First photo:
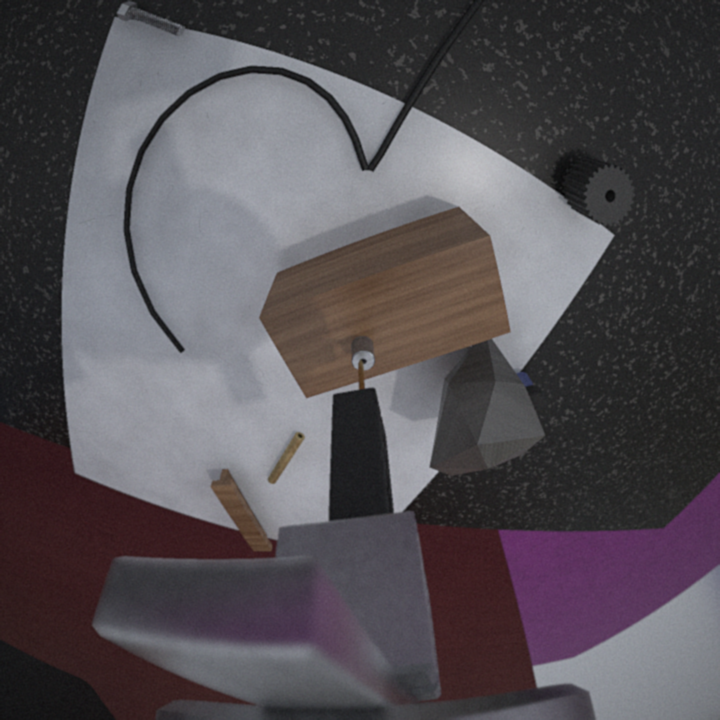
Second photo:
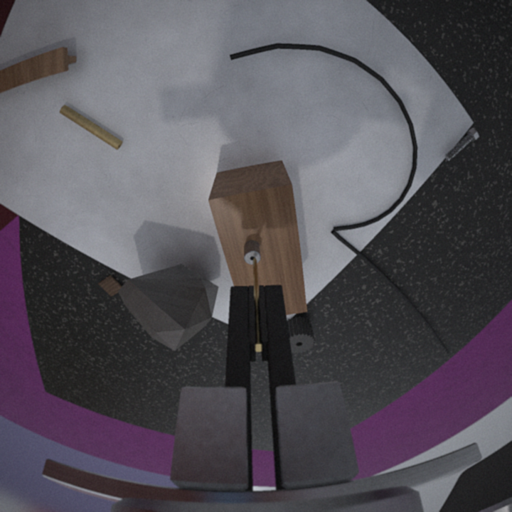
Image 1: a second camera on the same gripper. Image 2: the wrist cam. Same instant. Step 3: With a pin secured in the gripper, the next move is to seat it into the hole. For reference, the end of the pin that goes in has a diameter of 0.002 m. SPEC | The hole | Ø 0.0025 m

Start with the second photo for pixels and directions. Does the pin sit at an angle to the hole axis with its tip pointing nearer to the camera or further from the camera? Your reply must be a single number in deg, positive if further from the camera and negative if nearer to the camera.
0.0

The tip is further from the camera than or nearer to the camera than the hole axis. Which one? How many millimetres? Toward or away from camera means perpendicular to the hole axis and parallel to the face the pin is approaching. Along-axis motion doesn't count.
1 mm nearer

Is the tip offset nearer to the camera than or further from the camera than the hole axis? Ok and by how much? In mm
1 mm nearer

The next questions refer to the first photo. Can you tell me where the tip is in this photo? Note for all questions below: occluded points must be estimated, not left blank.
(360, 359)

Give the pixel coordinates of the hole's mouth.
(363, 361)

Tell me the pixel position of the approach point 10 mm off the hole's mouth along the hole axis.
(364, 378)

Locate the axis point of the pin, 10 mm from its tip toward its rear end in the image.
(361, 376)

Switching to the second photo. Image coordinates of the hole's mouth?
(252, 258)

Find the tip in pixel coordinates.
(254, 257)

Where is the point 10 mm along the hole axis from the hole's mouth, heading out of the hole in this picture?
(252, 270)

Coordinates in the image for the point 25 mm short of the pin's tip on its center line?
(256, 290)

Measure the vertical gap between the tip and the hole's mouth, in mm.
0

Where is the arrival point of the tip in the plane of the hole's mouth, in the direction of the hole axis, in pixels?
(254, 256)

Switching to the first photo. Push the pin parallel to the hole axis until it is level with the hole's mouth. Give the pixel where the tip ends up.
(360, 359)
